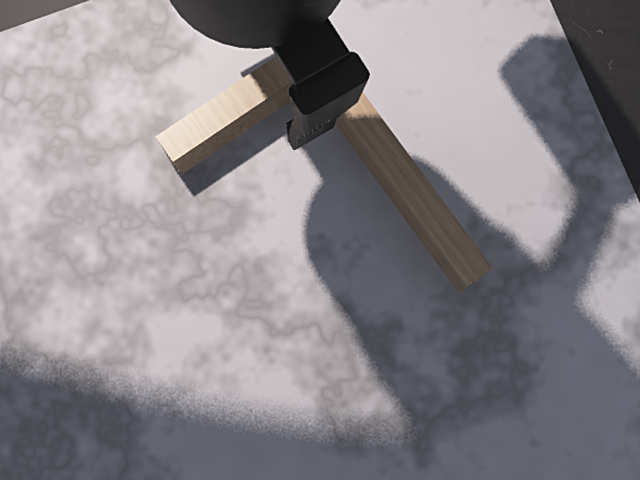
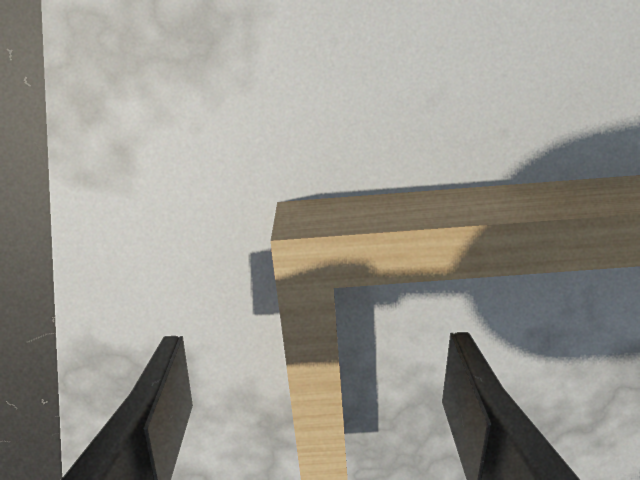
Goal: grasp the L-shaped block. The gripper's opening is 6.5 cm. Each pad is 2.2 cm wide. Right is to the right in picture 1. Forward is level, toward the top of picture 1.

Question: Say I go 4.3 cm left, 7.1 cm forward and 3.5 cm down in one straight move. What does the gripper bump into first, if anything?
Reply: The L-shaped block
